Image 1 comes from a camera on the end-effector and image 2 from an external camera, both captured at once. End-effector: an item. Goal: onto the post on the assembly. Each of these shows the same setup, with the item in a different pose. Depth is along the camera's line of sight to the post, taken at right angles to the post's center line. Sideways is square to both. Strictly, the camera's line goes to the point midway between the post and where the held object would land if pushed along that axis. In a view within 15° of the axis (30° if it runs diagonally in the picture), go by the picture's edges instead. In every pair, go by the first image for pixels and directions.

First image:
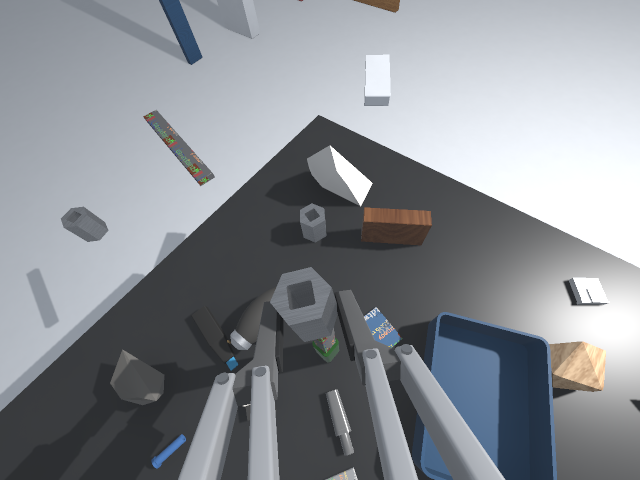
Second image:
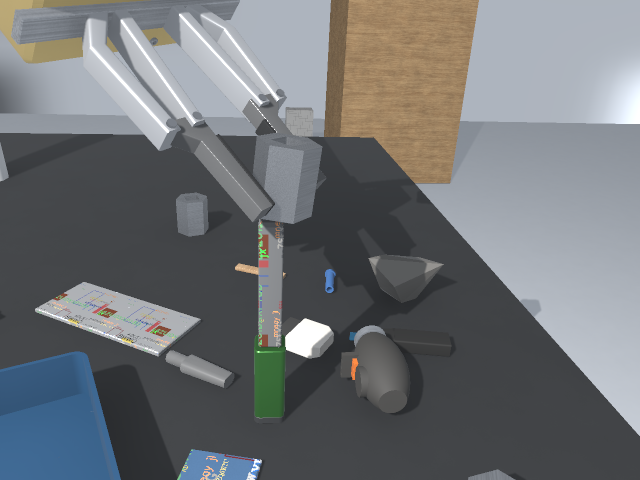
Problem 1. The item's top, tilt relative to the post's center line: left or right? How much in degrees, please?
left, 5.2°

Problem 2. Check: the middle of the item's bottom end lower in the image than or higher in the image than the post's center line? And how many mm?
higher, 3.3 mm

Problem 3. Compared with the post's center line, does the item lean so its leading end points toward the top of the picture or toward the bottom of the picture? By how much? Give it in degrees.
down, 3.4°

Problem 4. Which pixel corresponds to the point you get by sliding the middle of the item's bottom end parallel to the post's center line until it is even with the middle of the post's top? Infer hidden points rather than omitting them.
(314, 317)

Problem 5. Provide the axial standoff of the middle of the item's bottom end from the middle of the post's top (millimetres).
4.2 mm

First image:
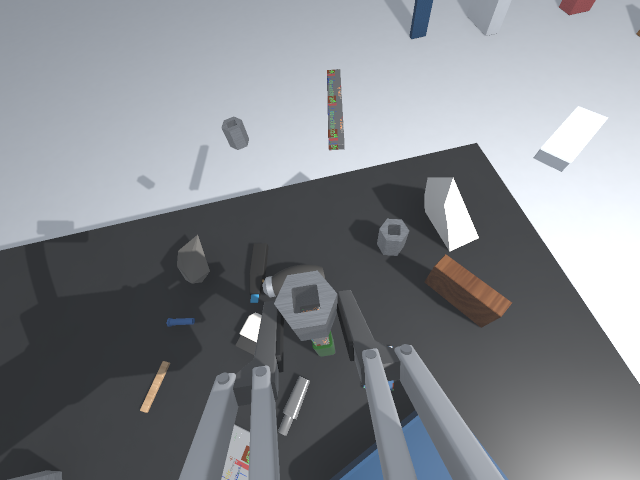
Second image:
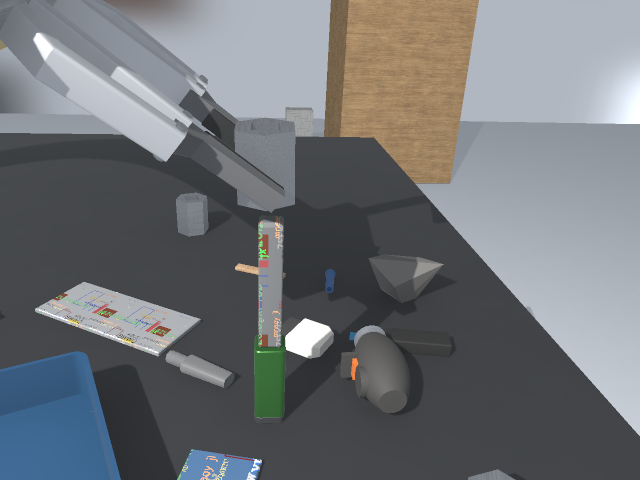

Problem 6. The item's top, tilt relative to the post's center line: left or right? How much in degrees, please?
right, 1.4°

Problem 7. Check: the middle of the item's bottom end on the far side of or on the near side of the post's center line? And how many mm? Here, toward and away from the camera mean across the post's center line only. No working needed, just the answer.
near side, 2.7 mm

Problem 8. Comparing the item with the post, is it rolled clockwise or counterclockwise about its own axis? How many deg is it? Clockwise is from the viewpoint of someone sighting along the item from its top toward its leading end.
0.0°

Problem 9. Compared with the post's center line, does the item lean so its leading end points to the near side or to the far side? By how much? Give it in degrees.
far side, 1.9°

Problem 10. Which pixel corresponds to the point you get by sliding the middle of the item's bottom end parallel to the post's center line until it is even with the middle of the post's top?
(313, 320)

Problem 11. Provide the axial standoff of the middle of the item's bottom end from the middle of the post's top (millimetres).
11.5 mm

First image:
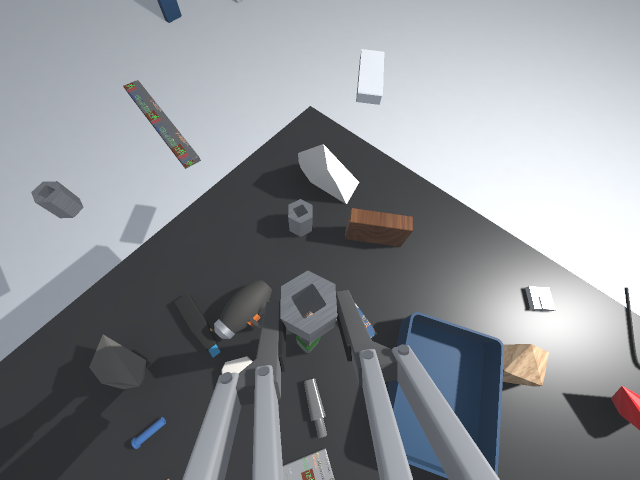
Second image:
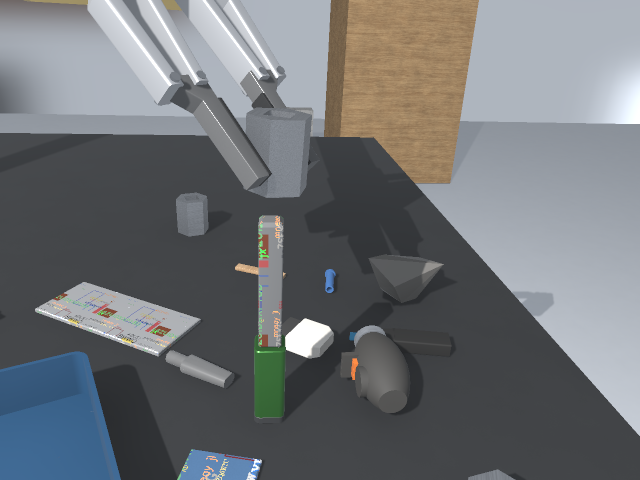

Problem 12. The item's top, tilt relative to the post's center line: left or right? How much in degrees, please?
left, 2.6°

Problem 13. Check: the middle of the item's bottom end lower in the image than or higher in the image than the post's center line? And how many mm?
higher, 2.7 mm

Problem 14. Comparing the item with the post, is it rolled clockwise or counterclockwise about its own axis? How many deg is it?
clockwise, 14.6°

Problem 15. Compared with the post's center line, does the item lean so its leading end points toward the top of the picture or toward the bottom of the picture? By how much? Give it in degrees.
down, 0.9°

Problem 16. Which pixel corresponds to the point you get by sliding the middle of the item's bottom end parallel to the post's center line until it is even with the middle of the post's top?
(309, 319)

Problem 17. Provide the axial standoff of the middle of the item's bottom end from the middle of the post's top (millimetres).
17.1 mm

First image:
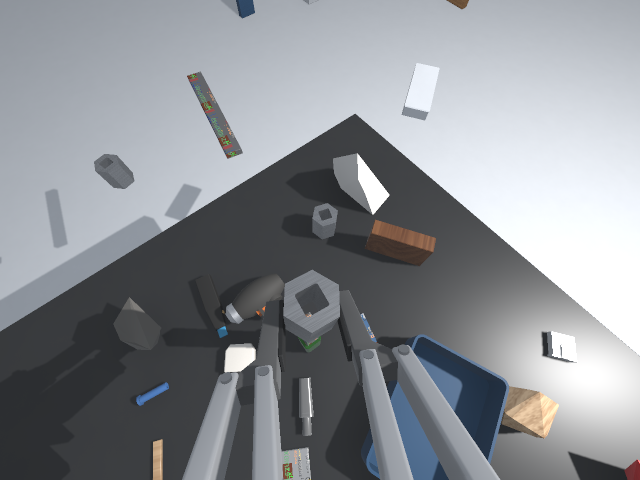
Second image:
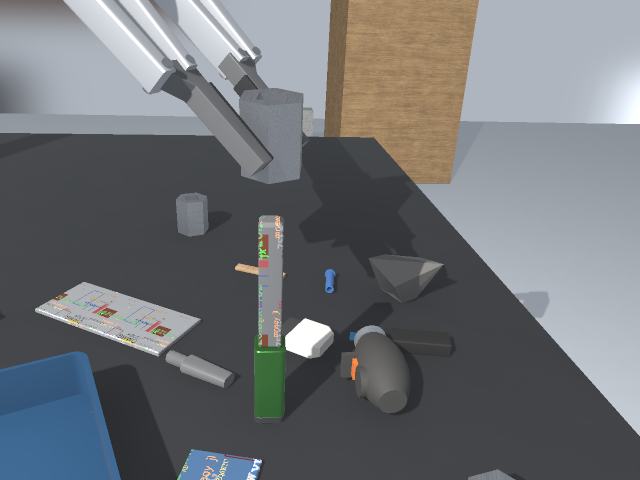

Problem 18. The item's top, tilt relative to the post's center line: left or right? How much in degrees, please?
right, 3.7°

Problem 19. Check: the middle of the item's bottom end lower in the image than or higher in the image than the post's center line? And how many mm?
higher, 1.2 mm

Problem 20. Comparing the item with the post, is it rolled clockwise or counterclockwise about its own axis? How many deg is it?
clockwise, 5.6°

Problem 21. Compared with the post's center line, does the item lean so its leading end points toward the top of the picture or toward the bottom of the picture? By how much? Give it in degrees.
down, 2.2°

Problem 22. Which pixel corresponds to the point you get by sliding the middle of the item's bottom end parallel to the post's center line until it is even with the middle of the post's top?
(309, 322)

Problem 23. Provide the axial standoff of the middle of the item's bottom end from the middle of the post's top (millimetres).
25.7 mm

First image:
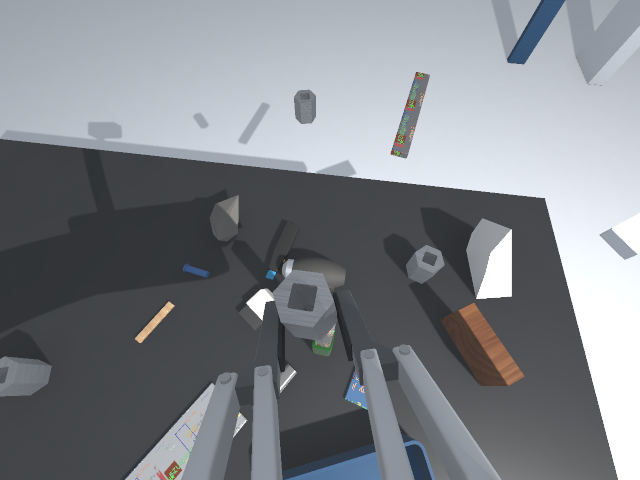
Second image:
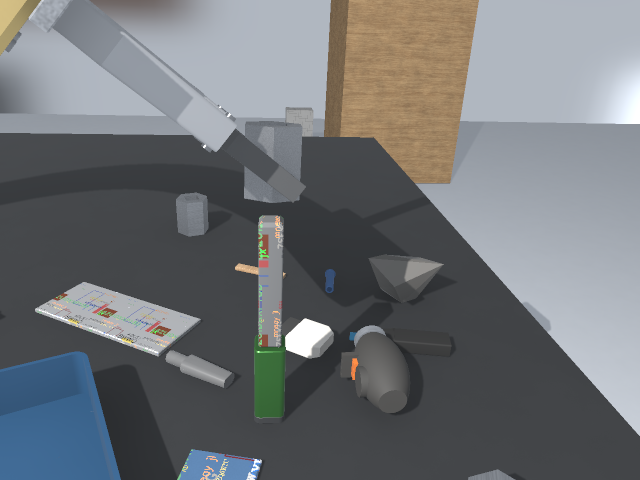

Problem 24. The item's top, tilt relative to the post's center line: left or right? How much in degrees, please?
left, 7.3°

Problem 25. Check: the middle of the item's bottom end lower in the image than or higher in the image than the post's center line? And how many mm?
higher, 1.6 mm

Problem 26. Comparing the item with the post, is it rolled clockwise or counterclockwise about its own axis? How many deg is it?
counterclockwise, 0.8°

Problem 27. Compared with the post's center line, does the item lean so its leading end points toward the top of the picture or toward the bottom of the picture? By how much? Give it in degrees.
down, 2.5°

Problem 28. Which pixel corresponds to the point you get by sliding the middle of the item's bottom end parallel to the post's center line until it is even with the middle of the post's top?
(313, 318)

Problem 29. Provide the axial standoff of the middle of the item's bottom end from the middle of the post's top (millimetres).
9.3 mm

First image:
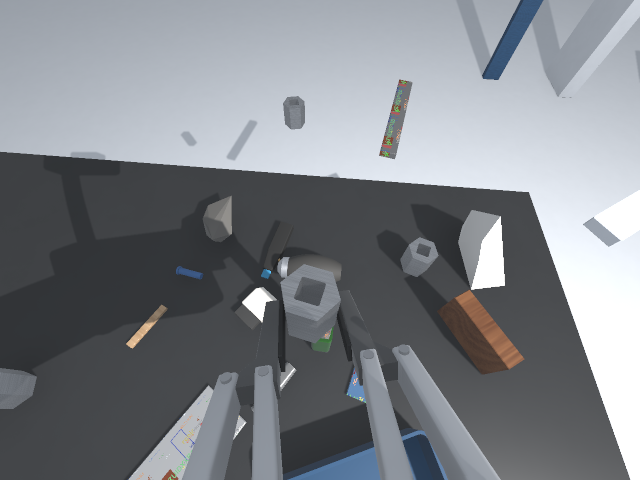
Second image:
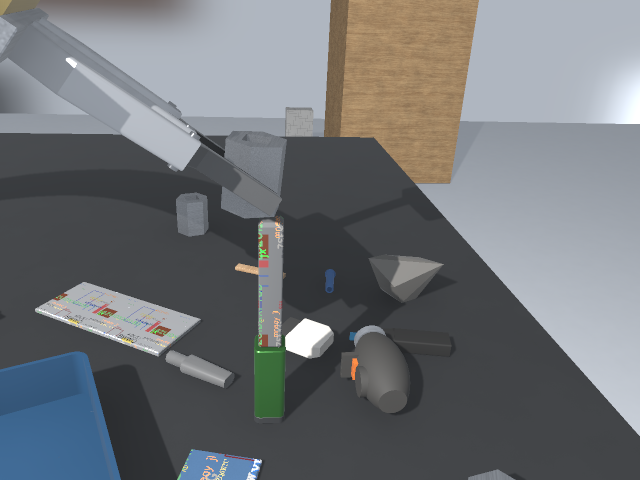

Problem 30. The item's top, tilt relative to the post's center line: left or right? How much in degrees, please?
right, 0.9°

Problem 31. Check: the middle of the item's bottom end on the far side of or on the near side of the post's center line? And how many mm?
near side, 9.9 mm

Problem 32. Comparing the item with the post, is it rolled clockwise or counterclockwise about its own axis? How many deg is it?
clockwise, 8.7°

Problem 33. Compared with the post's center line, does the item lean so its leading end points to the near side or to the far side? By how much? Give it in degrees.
near side, 5.5°

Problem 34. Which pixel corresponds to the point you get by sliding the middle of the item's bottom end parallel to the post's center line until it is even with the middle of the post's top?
(309, 318)

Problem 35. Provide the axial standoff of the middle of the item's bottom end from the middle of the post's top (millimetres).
2.6 mm
